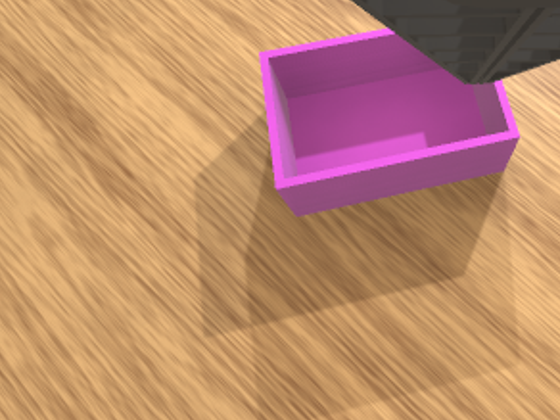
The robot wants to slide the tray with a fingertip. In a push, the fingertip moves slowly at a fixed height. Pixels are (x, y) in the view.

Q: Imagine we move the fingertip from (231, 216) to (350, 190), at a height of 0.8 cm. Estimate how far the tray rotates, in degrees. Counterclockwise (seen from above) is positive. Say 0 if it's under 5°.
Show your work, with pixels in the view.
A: In the view, it goes mostly right.
The center of mass is at (387, 118). Projected to the push's height, it's at (388, 127).
The push's line passes below the center of mass.
Pushing right, below the center of mass, turns it counterclockwise.
Answer: 22
